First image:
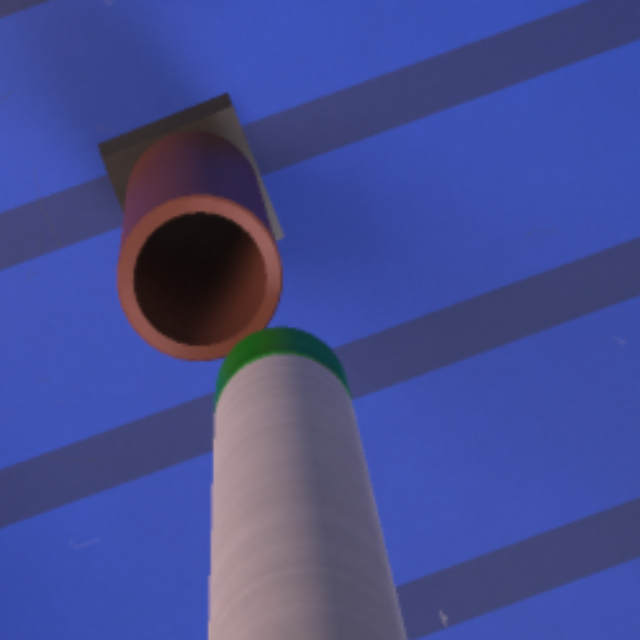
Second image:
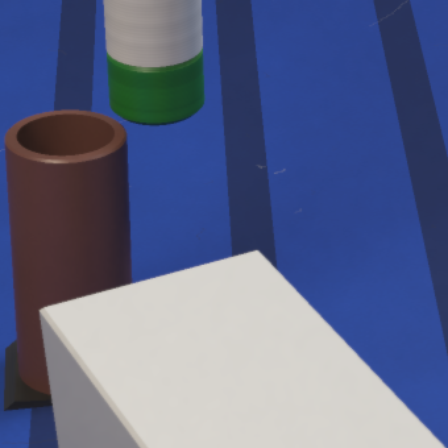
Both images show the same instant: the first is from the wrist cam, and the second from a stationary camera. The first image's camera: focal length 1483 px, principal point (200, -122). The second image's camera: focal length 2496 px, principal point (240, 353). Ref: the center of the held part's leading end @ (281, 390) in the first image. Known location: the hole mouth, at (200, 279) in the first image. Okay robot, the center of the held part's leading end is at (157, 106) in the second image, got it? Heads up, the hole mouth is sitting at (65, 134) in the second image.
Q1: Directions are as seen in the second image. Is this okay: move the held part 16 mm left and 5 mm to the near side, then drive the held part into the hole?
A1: Not yet. Swing the held part's rear end 2 degrees to the far side, pivoting on its leading end. Then make that move, and push it straight in.
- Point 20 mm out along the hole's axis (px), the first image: (203, 326)
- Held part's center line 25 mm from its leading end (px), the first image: (289, 468)
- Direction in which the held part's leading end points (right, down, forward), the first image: [0.02, 0.00, 1.00]
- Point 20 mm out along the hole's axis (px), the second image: (60, 29)
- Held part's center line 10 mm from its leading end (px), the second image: (155, 55)
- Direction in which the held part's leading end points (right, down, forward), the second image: [0.02, 0.84, 0.54]
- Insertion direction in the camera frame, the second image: [0.01, 0.87, 0.50]
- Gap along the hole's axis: 3 mm
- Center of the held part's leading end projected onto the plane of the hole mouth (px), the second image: (157, 120)
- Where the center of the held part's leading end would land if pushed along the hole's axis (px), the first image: (279, 383)
